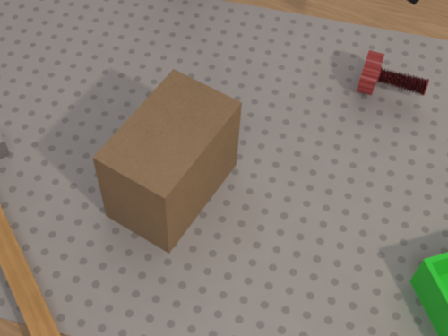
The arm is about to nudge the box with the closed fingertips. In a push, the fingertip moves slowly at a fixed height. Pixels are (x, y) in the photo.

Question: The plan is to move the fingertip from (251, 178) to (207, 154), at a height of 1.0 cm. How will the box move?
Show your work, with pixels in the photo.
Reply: In the photo, it goes mostly left.
The center of mass is at (171, 161). Projected to the push's height, it's at (172, 183).
The push's line passes above the center of mass.
Pushing left, above the center of mass, turns it counterclockwise.
Answer: It slides, and turns counterclockwise by about 20° (seen from above).
